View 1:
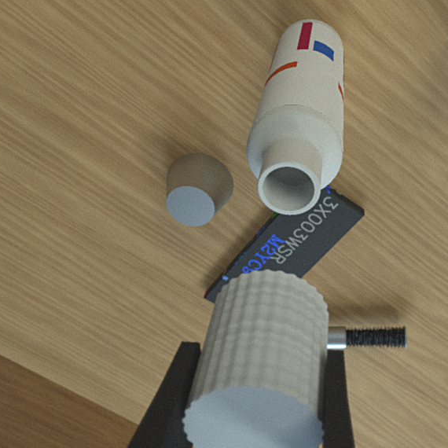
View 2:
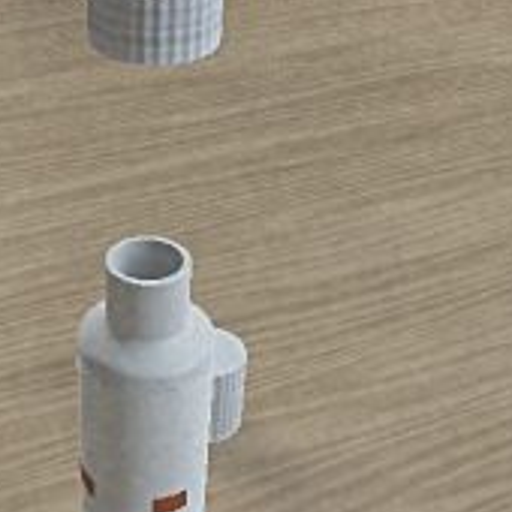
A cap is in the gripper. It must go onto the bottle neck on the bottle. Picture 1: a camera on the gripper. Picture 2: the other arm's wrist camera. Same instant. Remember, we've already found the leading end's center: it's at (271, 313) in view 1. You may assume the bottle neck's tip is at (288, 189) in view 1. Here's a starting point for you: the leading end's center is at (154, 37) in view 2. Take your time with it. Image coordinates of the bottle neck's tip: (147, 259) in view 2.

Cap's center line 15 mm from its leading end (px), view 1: (261, 381)
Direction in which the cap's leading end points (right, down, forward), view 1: [0.04, -0.58, 0.82]
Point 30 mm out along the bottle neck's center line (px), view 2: (151, 106)
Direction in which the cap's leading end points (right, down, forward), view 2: [0.00, 0.81, 0.58]
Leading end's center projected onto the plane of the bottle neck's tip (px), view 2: (149, 257)
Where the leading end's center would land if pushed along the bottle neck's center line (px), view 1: (290, 189)
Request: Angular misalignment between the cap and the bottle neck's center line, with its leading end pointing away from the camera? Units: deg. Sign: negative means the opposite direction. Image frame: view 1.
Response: 0
